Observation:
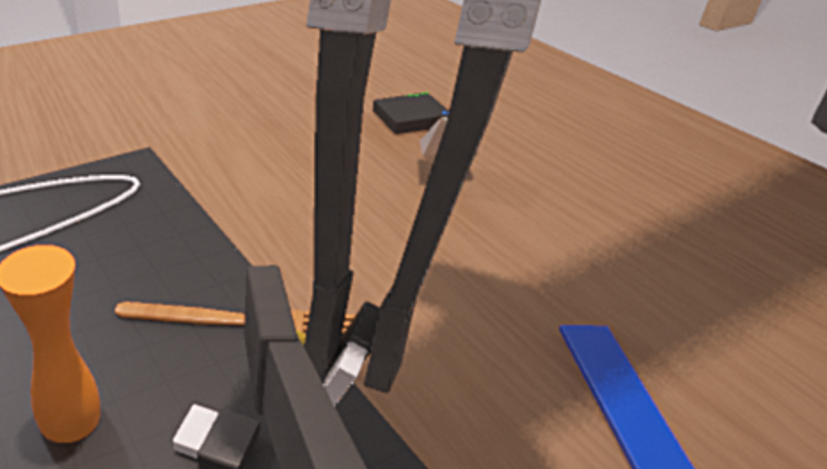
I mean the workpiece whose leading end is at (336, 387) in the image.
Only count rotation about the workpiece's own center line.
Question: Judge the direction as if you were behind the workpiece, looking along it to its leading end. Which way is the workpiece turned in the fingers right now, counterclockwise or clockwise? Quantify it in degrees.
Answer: Counterclockwise, 18°

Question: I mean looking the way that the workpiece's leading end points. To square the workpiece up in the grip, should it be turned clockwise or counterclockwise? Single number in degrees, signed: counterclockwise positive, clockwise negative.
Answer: -18

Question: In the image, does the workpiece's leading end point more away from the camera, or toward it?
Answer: Toward

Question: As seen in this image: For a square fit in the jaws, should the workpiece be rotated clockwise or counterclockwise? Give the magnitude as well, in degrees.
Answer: Counterclockwise, 18°

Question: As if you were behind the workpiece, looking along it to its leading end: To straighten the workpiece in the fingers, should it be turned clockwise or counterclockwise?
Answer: Clockwise
